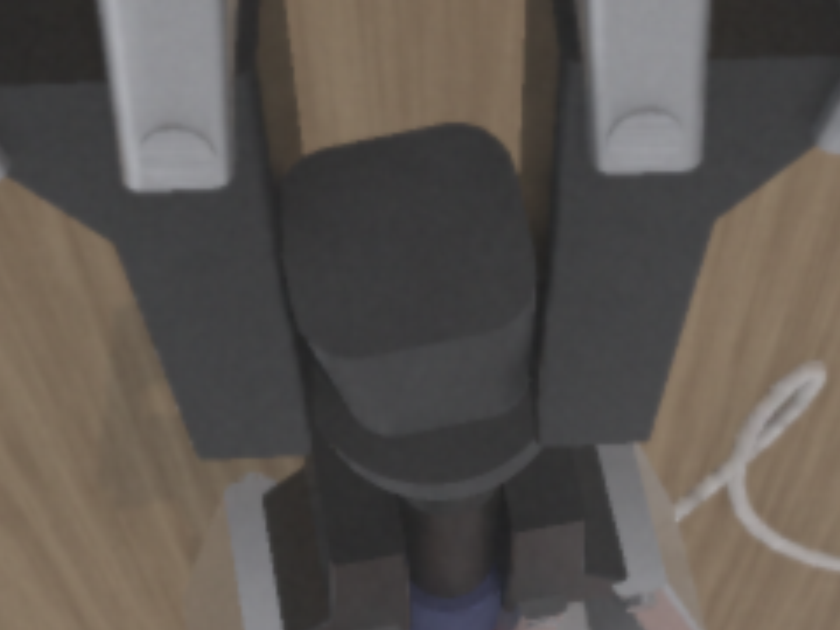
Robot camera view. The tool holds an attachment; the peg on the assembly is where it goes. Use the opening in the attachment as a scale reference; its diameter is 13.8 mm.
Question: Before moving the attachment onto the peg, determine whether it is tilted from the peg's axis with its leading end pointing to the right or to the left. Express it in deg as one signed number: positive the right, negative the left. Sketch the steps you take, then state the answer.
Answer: Leading end at (438, 373)
30 mm back along its center line: (419, 298)
If it were straight, that would be at (435, 216)
The difference has a component of 16.9 px to the left
At about 12.65 px/mm, that's 16.9 / 12.65 = 1.3 mm
Its tail end leans asin(1.3 / 30) = 2° that way, so its leading end points to the right
=> 2
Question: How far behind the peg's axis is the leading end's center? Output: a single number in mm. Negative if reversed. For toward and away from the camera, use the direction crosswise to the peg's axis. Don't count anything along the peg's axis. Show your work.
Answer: Leading end at (438, 373), peg at (447, 459)
Gap along the axis ≈ 36.7 mm
Pushed straight on, it lands at (439, 498)
Its miss has a component of 38.9 px toward the viewer
Scale that way ≈ 7.72 px/mm
Offset = 38.9 / 7.72 = 5.0 mm
=> -5.0
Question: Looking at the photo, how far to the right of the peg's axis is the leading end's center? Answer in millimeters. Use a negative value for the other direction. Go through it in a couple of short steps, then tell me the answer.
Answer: Leading end at (438, 373), peg at (447, 459)
Gap along the axis ≈ 36.7 mm
Pushed straight on, it lands at (439, 498)
Its miss has a component of 7.7 px to the left
Scale that way ≈ 8.23 px/mm
Offset = 7.7 / 8.23 = 0.9 mm
=> -0.9
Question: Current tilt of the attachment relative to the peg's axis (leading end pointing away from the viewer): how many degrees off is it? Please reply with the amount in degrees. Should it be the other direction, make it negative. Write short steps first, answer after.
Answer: Leading end at (438, 373)
30 mm back along its center line: (419, 298)
If it were straight, that would be at (435, 216)
The difference has a component of 76.3 px toward the viewer
At about 11.22 px/mm, that's 76.3 / 11.22 = 6.8 mm
Its tail end leans asin(6.8 / 30) = 13° that way, so its leading end points away from the viewer
=> 13
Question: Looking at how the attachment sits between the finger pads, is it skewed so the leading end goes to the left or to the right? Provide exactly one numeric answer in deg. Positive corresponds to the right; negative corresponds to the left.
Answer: 3
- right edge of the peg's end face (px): (489, 459)
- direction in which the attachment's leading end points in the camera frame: [0.04, 0.12, 0.99]
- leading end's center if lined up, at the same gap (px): (447, 326)
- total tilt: 13°
